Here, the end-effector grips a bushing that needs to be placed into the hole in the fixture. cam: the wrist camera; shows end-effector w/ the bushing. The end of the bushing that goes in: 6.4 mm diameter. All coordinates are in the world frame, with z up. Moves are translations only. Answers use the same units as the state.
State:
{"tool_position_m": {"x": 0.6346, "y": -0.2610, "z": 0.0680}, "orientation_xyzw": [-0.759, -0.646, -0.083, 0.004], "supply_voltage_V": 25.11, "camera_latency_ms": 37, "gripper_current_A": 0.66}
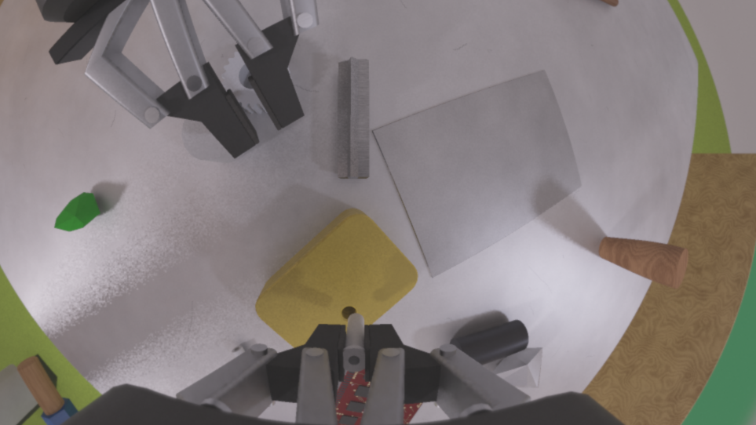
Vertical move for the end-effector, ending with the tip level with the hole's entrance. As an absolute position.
{"x": 0.6346, "y": -0.2610, "z": 0.0585}
